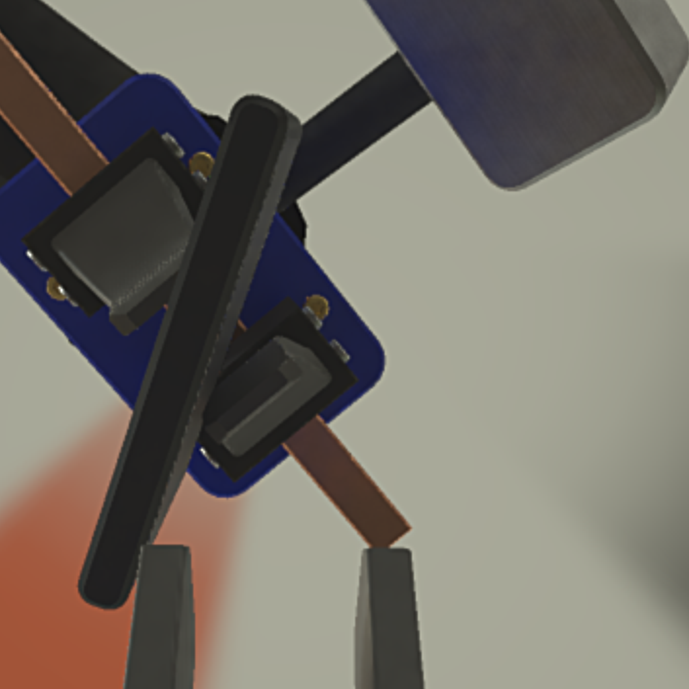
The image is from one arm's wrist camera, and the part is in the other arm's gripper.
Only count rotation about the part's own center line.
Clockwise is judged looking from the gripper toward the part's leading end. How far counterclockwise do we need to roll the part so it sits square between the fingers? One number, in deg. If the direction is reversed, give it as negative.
32
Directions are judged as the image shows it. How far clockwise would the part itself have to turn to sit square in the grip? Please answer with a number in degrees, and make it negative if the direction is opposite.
32
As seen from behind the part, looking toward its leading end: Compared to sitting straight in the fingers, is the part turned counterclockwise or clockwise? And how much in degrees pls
clockwise, 32 degrees
